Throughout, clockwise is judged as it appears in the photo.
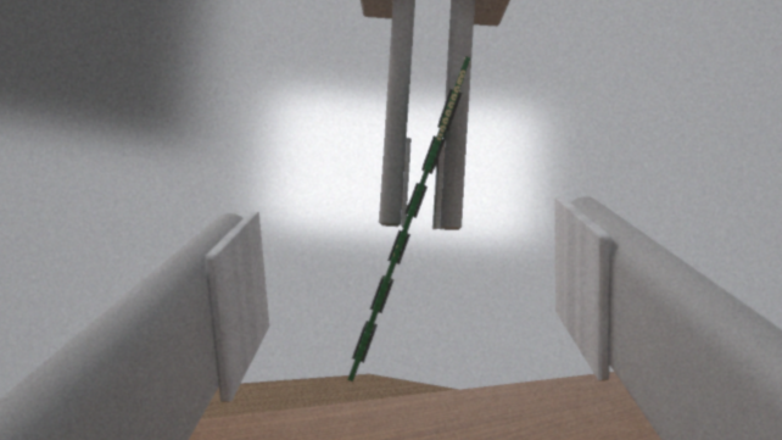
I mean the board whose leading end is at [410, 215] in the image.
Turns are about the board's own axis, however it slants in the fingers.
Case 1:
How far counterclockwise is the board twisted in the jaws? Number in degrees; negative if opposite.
-16

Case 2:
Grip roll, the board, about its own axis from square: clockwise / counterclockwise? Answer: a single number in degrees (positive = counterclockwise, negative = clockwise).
-16

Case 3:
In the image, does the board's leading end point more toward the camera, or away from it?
Toward
